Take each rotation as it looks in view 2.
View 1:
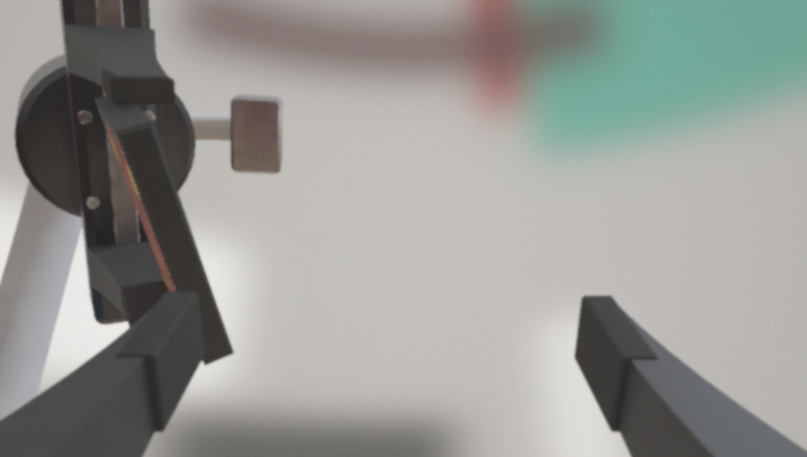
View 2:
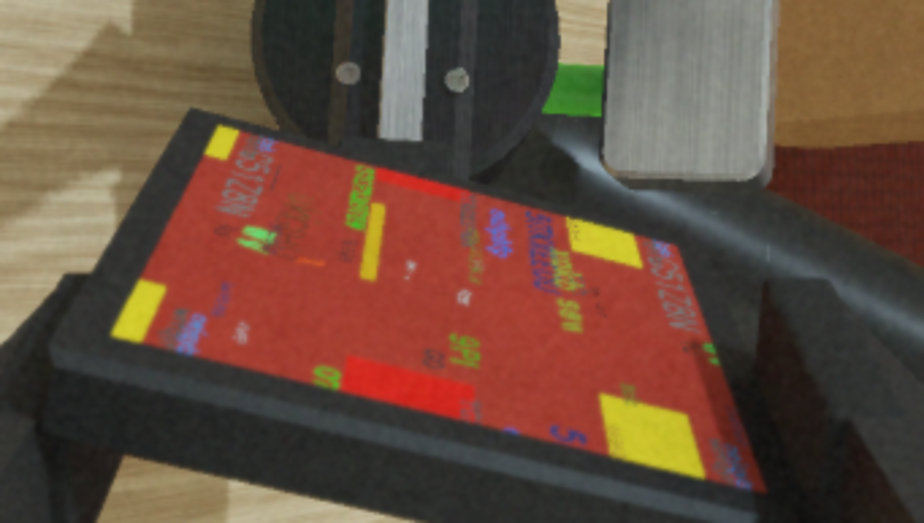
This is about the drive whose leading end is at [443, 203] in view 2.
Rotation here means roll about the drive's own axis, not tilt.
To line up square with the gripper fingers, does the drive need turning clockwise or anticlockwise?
anticlockwise
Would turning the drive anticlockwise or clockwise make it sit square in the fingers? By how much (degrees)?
anticlockwise, 15°
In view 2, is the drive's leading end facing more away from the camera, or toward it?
away
